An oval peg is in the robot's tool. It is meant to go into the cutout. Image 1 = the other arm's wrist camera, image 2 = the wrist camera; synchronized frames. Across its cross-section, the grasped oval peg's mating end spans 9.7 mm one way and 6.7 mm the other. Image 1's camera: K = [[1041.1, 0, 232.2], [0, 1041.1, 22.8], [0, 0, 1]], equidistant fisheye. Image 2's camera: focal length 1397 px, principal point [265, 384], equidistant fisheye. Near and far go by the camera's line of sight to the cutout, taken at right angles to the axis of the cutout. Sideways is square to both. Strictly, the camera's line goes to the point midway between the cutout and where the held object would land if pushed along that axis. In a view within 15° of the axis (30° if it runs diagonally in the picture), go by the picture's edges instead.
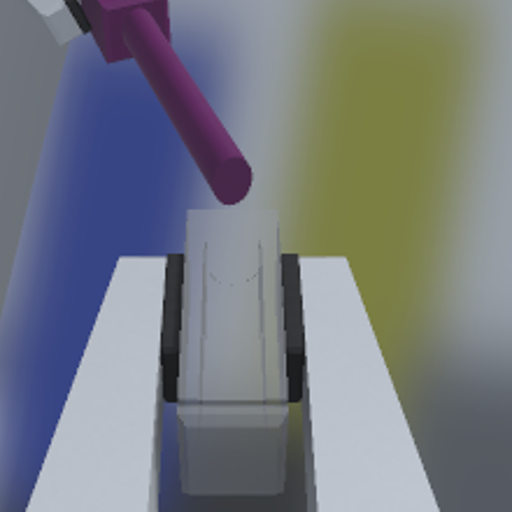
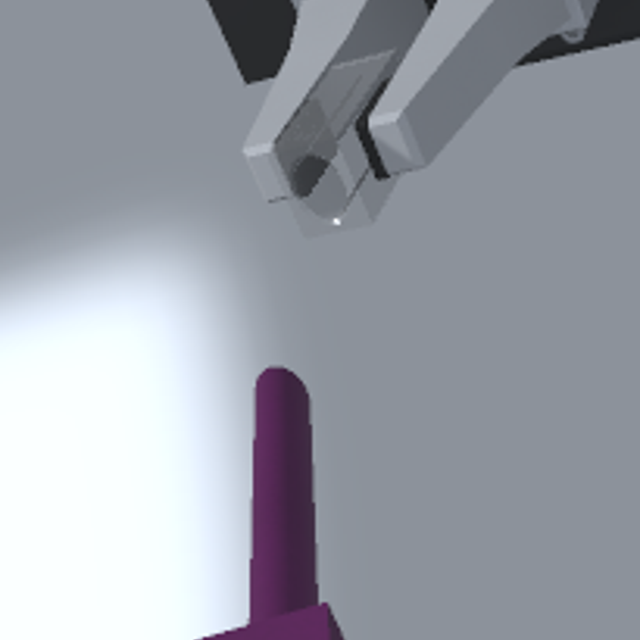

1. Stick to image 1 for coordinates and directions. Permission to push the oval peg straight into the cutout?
Not yet. Tilt the oval peg's back end 21.3° right, pivoting on its tip. Shift the oval peg 13.6 mm towards the camera. Then push it straight in.
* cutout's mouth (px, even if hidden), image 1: [232, 252]
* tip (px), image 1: [232, 181]
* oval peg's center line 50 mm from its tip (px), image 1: [139, 32]
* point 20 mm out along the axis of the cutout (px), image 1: [232, 156]
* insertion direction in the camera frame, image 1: [0.00, 0.50, -0.86]
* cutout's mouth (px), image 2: [319, 189]
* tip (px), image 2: [282, 398]
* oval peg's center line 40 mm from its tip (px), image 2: [284, 594]
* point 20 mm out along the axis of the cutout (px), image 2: [271, 263]
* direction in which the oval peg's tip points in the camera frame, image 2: [0.01, -0.50, 0.87]
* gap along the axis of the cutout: 31.2 mm
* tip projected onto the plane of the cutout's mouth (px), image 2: [354, 270]
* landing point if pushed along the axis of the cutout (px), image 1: [232, 325]
